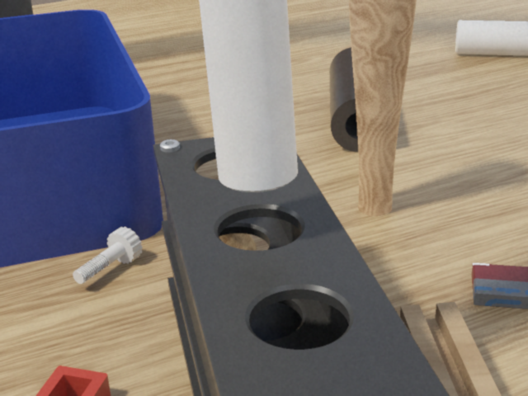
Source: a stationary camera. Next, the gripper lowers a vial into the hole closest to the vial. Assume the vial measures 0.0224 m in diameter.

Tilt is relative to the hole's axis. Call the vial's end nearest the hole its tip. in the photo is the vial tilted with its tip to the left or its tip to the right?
right

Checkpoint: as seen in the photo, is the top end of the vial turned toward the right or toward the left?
left

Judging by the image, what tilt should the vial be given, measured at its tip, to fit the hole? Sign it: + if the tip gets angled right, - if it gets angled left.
-2°

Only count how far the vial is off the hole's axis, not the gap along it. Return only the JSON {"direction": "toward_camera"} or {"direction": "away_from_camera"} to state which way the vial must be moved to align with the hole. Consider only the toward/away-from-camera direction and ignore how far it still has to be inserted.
{"direction": "away_from_camera"}

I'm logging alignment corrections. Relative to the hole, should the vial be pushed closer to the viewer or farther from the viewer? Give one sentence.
It should be pushed farther from the viewer.

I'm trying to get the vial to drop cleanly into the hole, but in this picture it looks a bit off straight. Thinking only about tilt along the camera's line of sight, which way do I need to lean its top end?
Toward the camera

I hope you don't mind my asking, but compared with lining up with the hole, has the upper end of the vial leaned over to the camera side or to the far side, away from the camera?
Far side

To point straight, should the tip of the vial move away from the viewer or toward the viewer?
away
